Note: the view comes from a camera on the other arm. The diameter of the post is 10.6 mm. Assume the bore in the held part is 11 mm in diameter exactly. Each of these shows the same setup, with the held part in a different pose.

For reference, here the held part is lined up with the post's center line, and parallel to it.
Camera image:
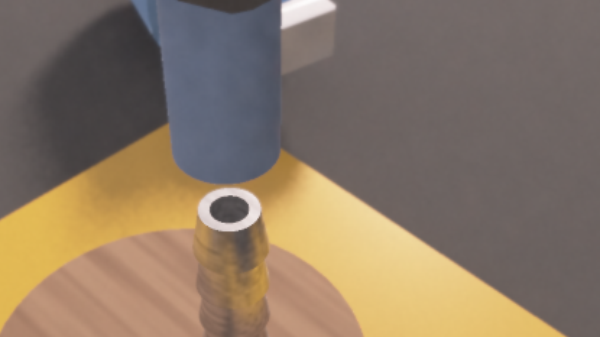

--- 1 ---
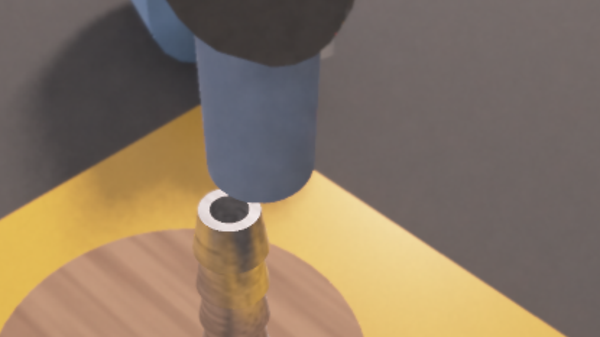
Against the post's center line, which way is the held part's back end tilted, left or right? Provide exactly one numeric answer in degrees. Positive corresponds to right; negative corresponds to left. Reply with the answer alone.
0
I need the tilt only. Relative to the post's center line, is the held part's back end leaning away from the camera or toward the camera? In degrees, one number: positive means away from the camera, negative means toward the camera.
-9
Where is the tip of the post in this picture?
[229, 209]
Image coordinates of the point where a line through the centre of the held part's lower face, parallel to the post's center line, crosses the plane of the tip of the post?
[261, 211]
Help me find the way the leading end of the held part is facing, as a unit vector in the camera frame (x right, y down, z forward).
[-0.02, 0.54, 0.84]
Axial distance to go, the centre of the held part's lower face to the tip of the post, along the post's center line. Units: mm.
8.5 mm

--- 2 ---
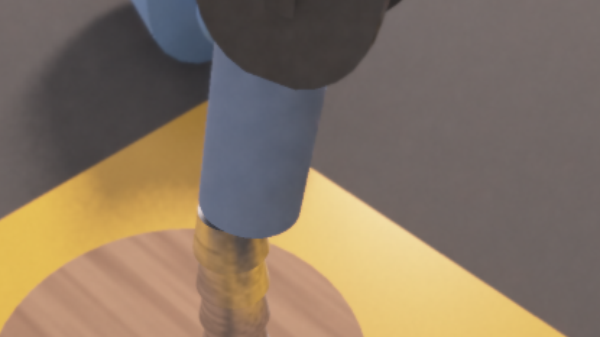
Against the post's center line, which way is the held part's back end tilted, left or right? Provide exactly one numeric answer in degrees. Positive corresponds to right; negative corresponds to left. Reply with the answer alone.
8
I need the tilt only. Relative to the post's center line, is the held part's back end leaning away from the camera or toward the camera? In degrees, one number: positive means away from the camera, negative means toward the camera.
1
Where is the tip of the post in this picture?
[229, 209]
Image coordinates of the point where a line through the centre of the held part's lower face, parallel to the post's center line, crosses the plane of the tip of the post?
[249, 211]
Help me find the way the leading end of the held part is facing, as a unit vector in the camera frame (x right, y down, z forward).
[-0.15, 0.68, 0.72]
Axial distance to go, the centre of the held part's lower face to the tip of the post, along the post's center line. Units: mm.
1.3 mm

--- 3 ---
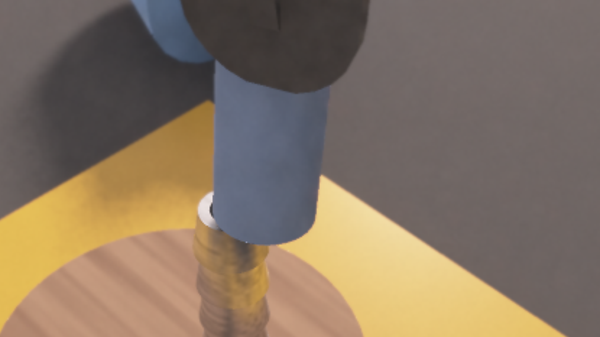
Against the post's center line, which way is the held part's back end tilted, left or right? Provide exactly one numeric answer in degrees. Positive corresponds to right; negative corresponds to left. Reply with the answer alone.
4
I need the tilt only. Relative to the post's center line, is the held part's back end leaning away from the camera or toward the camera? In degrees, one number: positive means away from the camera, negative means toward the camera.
6
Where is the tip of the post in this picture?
[229, 209]
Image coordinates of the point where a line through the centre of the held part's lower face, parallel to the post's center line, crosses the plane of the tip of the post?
[264, 218]
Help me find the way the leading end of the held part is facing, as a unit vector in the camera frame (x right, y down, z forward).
[-0.07, 0.74, 0.67]
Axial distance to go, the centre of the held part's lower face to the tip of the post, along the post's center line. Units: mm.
0.9 mm

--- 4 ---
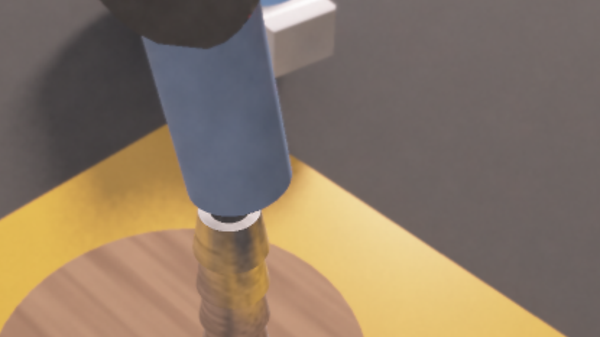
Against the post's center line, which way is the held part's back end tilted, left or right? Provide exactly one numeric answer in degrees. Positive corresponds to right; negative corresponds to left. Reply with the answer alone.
-9
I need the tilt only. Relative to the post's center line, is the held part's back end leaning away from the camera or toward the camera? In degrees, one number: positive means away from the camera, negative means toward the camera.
3
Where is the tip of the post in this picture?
[229, 209]
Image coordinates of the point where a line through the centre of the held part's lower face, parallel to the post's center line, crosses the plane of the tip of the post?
[241, 214]
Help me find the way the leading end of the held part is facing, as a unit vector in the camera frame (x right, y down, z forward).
[0.14, 0.69, 0.71]
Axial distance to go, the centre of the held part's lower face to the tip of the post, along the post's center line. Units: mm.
5.8 mm

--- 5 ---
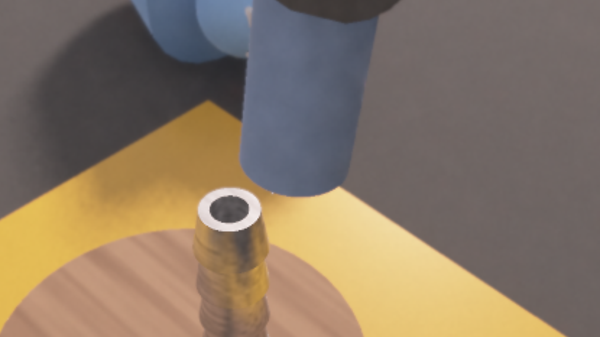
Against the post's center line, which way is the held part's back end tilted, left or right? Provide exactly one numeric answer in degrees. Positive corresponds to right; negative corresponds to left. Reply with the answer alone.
5
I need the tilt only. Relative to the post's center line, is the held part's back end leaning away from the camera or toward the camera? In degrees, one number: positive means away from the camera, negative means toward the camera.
2
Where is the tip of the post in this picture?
[229, 209]
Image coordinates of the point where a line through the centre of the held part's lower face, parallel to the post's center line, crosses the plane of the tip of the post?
[292, 225]
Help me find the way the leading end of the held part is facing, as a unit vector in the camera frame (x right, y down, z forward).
[-0.11, 0.69, 0.71]
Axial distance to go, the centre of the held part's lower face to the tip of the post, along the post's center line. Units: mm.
10.6 mm

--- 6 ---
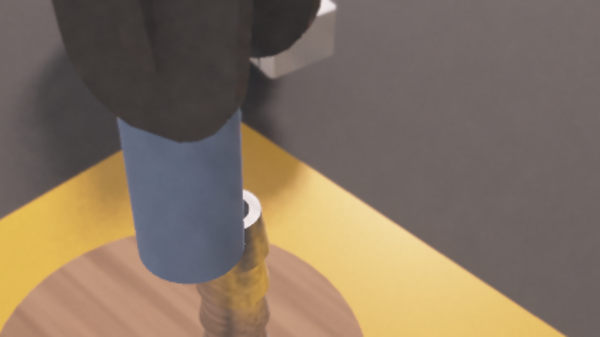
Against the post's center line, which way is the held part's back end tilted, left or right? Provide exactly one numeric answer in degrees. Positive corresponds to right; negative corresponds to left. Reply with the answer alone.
0
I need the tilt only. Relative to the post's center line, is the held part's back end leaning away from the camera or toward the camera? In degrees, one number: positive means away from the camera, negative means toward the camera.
0
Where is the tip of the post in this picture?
[229, 209]
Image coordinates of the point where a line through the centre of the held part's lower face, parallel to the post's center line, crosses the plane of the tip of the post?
[191, 246]
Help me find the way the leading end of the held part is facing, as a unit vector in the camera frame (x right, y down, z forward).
[-0.02, 0.67, 0.74]
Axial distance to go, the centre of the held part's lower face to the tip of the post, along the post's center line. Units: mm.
0.1 mm

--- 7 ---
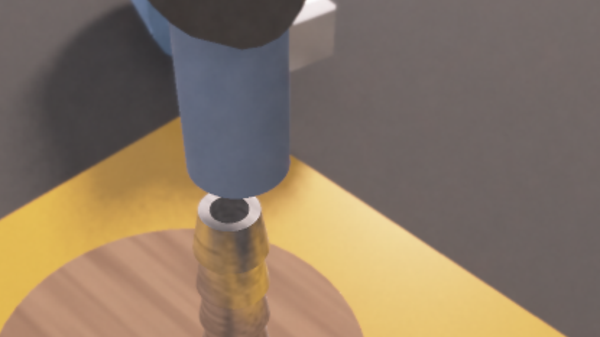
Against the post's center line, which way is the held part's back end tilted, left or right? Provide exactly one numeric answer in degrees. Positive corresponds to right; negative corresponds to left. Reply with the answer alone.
-1
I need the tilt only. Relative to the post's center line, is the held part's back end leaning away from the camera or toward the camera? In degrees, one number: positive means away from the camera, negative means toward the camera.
-2
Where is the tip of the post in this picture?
[229, 209]
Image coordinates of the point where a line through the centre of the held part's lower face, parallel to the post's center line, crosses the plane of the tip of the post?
[239, 194]
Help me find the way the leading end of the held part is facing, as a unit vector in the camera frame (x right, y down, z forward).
[0.00, 0.63, 0.77]
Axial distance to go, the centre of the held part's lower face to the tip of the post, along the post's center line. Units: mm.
5.5 mm
